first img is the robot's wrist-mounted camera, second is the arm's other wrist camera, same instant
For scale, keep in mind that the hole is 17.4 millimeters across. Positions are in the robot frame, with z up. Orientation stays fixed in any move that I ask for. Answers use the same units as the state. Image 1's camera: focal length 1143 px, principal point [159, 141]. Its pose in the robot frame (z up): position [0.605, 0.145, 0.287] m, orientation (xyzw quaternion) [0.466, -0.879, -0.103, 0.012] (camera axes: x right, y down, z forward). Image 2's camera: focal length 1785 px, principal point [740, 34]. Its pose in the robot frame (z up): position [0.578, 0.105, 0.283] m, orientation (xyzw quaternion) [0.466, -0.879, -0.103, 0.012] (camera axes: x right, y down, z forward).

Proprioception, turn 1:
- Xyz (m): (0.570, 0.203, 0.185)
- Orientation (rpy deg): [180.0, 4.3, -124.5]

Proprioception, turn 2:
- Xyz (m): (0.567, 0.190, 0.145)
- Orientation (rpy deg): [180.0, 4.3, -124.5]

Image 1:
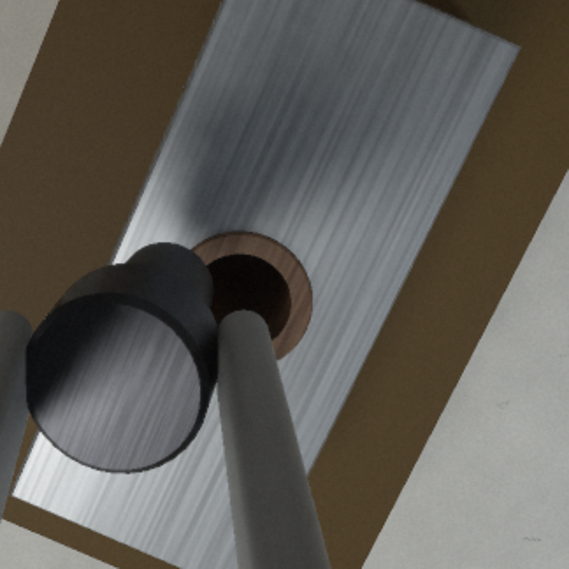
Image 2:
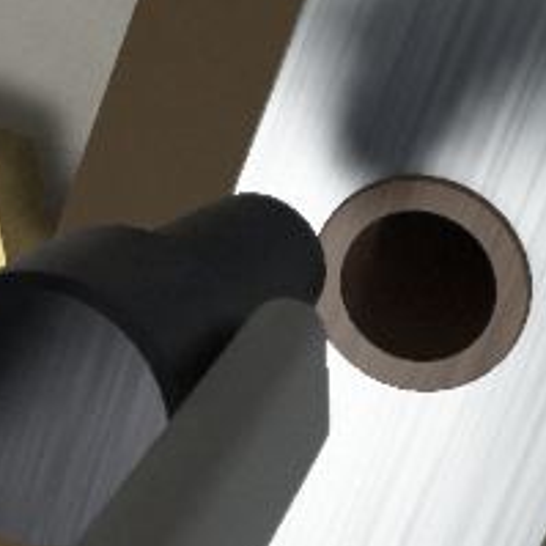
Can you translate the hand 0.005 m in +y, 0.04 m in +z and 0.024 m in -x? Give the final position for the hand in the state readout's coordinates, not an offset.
(0.543, 0.195, 0.185)

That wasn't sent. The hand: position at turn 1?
(0.570, 0.203, 0.185)

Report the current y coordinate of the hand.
0.190

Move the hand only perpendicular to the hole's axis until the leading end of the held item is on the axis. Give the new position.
(0.554, 0.185, 0.145)
